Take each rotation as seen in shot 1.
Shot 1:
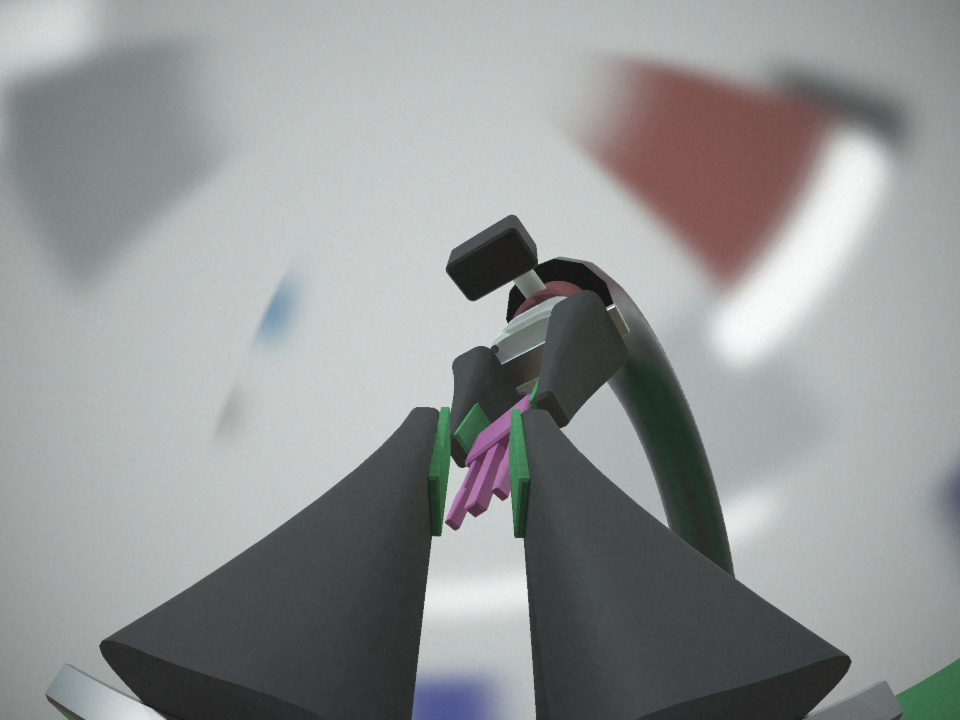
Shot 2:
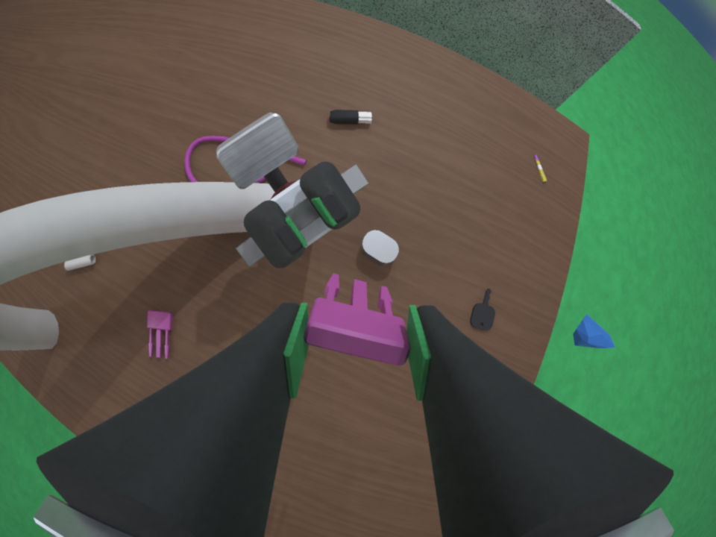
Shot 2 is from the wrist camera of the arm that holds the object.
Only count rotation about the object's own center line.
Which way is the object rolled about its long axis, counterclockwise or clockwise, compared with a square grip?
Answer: counterclockwise
